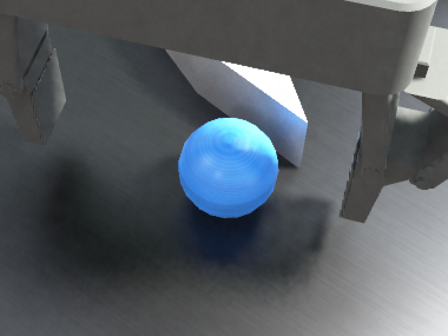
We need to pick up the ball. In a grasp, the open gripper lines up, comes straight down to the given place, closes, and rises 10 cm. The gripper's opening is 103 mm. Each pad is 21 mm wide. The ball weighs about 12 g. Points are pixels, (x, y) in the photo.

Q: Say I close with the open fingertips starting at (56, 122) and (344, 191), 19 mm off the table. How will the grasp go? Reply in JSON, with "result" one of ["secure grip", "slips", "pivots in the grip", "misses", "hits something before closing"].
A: {"result": "secure grip"}
